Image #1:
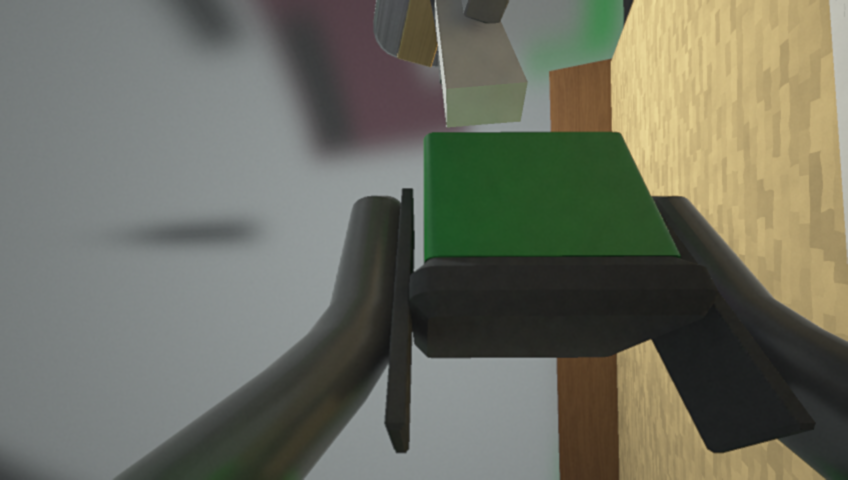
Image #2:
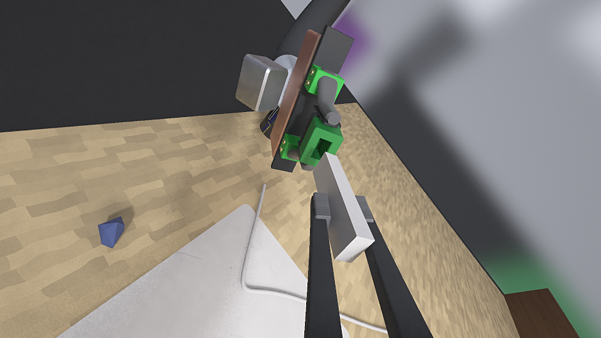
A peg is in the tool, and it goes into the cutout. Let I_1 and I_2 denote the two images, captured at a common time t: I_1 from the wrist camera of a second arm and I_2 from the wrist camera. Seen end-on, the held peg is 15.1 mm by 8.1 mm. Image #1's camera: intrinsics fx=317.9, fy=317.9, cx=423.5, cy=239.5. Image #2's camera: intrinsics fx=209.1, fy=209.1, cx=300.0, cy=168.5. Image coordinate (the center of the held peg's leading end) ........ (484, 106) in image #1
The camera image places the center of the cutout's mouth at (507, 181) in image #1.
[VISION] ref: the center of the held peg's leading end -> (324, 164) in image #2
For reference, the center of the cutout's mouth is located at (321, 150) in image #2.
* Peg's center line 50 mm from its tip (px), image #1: (461, 14)
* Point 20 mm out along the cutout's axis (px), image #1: (493, 103)
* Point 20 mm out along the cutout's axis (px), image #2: (323, 167)
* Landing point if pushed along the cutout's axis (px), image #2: (322, 148)
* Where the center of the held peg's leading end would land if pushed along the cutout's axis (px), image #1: (497, 180)
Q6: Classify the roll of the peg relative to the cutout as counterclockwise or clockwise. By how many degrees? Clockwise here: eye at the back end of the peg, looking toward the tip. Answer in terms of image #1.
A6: Clockwise, 4°
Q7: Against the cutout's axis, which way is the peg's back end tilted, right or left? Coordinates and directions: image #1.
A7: Left
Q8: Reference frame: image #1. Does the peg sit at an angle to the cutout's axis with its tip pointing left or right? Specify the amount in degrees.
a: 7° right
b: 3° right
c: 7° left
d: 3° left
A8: b
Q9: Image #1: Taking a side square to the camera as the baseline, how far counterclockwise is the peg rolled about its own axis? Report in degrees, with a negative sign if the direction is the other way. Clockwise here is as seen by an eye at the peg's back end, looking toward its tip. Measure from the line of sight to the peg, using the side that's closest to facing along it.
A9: +17
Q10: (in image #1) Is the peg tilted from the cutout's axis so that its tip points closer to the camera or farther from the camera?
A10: Closer
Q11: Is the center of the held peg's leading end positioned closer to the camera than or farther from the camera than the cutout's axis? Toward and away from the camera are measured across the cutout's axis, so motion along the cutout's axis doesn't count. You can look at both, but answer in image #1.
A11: Closer
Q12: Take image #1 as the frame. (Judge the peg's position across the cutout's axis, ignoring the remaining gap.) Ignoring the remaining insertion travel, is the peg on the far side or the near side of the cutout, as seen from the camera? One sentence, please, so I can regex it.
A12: It is on the near side.
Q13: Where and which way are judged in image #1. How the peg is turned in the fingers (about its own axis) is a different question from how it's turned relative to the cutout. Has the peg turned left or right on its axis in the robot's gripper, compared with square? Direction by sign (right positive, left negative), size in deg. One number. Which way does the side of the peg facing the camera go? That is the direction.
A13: -21
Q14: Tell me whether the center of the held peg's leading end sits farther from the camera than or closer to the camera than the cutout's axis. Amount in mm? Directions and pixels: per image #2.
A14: Closer, 1.5 mm
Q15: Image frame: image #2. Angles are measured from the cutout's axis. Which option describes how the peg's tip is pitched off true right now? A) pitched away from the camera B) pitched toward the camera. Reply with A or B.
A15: B
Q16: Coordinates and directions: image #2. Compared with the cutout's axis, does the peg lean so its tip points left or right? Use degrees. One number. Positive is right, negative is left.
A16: -6
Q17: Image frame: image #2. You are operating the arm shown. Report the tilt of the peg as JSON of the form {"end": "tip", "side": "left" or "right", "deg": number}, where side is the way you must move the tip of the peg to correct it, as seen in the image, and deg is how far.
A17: {"end": "tip", "side": "right", "deg": 6}
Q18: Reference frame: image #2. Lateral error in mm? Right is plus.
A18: 0.9 mm
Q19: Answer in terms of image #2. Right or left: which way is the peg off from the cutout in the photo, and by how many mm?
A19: Right, 0.9 mm
